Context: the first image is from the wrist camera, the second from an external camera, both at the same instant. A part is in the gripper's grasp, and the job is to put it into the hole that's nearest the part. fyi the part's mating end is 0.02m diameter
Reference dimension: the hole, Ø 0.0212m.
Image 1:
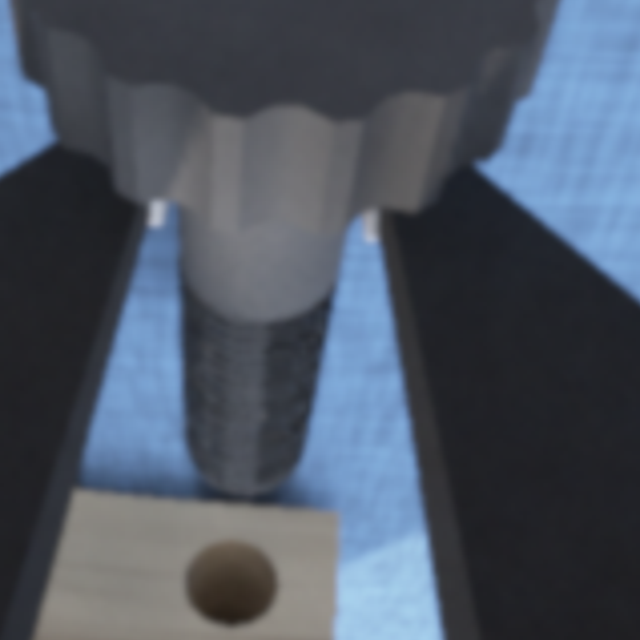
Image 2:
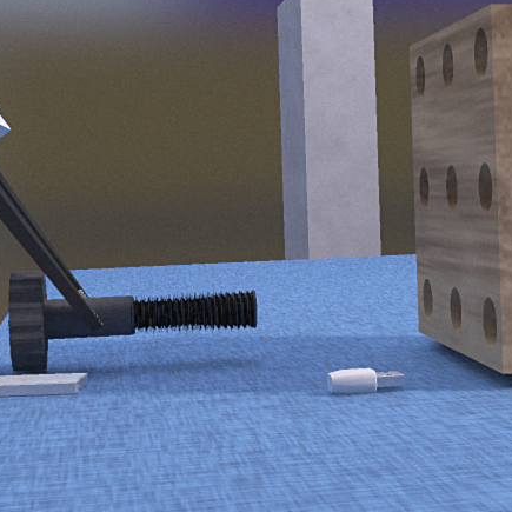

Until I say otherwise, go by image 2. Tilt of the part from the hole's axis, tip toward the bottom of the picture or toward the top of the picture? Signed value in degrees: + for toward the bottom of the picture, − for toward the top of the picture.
0
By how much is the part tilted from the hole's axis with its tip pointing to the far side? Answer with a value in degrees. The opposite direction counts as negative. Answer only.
0
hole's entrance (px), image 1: (231, 583)
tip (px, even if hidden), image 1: (245, 439)
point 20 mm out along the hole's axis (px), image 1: (233, 559)
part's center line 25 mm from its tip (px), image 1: (250, 375)
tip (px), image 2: (255, 309)
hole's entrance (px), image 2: (427, 299)
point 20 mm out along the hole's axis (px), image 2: (389, 301)
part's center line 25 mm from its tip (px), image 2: (205, 311)
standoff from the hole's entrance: 88.6 mm
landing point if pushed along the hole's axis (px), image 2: (427, 300)
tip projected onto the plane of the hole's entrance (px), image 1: (231, 581)
